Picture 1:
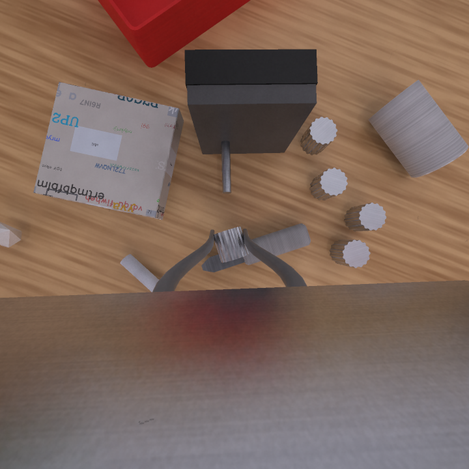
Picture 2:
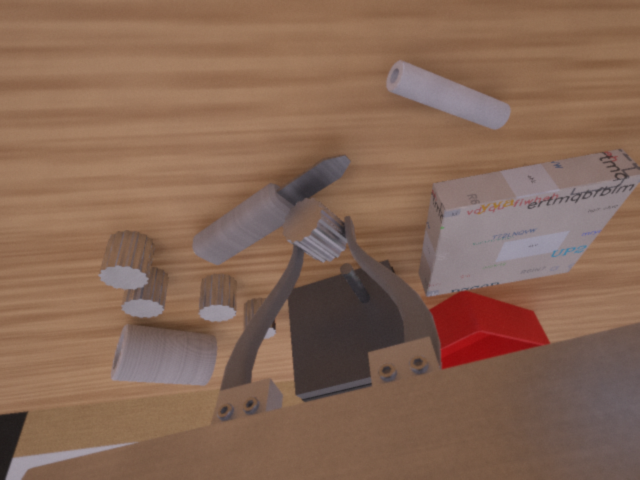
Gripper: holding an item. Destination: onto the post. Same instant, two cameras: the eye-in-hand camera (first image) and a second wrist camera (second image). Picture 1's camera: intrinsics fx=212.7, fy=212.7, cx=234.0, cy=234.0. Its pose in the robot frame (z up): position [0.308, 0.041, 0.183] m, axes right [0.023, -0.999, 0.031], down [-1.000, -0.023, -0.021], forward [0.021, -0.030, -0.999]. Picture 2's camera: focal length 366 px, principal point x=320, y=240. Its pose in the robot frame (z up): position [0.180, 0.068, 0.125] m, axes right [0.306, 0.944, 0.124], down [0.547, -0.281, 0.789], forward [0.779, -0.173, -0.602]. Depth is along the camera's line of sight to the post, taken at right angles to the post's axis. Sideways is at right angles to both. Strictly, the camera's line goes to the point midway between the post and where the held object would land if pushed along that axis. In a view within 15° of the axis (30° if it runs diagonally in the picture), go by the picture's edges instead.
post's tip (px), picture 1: x=227, y=192
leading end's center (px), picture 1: x=226, y=230
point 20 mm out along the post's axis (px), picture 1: x=227, y=219
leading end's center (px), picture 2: x=330, y=241
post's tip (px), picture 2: x=345, y=268
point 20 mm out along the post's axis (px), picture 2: x=333, y=249
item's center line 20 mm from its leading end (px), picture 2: x=303, y=221
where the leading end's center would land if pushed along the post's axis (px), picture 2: x=348, y=269
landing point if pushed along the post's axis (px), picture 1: x=225, y=192

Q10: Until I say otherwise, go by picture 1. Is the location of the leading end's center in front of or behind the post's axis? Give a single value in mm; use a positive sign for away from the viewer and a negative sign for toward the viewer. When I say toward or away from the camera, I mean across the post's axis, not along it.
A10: -1

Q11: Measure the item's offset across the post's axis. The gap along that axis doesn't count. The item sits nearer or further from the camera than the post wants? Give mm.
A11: Nearer, 1 mm.

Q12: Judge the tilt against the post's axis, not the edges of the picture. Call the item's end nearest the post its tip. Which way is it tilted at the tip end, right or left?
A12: left

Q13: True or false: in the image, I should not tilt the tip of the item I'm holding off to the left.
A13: True

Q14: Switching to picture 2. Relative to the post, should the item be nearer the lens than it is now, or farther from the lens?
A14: Farther

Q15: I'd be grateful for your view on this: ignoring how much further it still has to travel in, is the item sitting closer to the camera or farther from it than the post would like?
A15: closer
